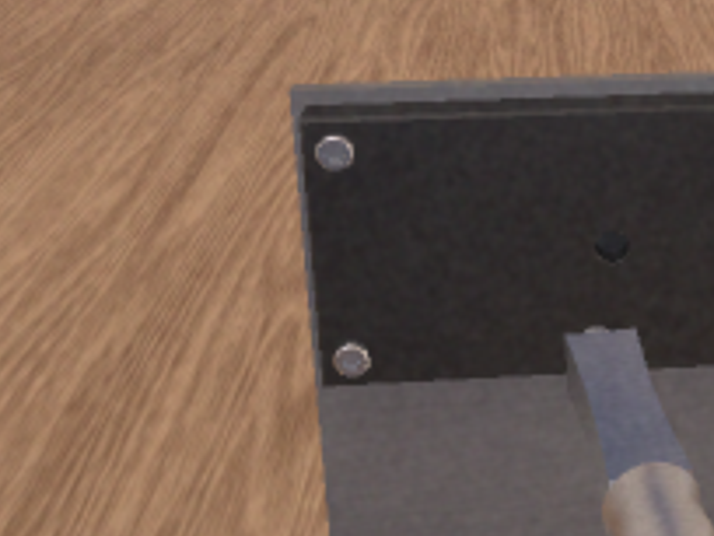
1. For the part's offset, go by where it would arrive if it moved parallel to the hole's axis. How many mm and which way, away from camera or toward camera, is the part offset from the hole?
12.0 mm toward the camera.
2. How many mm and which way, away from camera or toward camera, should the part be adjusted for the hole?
12.0 mm away from the camera.
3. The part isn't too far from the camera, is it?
No, it isn't.
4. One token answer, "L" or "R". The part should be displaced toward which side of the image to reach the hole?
R
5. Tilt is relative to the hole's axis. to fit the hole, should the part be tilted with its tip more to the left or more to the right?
right
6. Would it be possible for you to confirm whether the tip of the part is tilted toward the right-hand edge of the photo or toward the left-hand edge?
It is tilted toward the left-hand edge.
